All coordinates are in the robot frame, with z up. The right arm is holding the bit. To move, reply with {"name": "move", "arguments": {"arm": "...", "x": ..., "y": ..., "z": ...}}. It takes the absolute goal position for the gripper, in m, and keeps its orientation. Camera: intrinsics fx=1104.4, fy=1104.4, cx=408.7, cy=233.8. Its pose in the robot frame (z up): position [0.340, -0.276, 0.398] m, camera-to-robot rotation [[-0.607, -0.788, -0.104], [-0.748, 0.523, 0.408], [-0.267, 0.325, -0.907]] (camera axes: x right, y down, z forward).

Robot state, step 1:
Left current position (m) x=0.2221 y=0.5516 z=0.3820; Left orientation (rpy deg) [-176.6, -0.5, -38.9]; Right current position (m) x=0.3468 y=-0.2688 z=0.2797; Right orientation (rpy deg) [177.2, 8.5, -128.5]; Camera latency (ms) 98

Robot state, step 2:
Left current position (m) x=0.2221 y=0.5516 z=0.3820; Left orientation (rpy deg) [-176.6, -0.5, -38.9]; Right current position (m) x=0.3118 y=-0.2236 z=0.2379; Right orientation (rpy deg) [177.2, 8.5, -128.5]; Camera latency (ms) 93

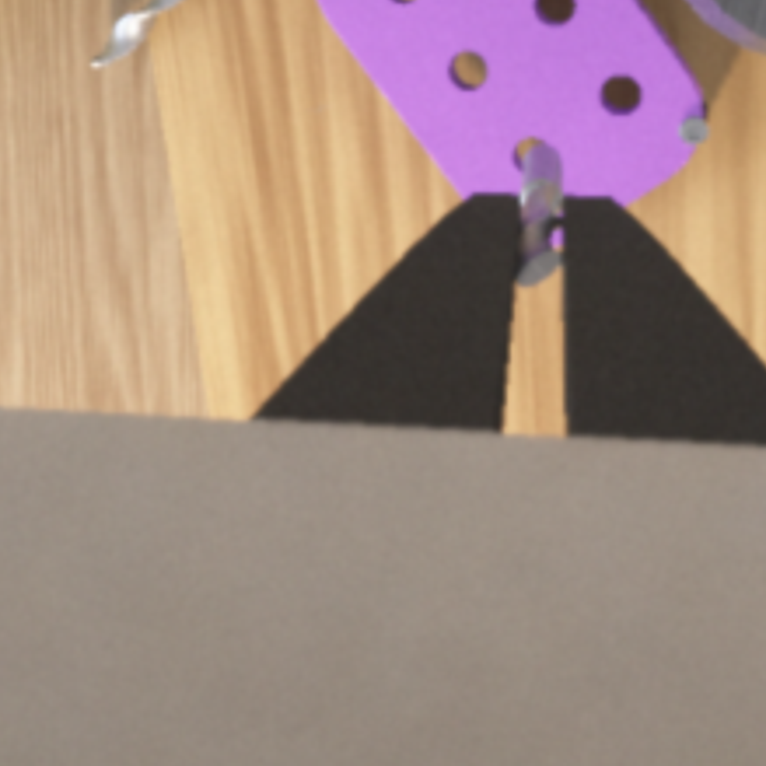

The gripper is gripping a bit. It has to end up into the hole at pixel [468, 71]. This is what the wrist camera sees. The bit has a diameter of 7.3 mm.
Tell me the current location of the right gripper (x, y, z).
x=0.3118 y=-0.2236 z=0.2379

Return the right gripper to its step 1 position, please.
{"name": "move", "arguments": {"arm": "right", "x": 0.3468, "y": -0.2688, "z": 0.2797}}

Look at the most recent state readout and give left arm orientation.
[-176.6, -0.5, -38.9]

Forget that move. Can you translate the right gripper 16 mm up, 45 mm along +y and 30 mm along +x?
{"name": "move", "arguments": {"arm": "right", "x": 0.3418, "y": -0.1786, "z": 0.2539}}
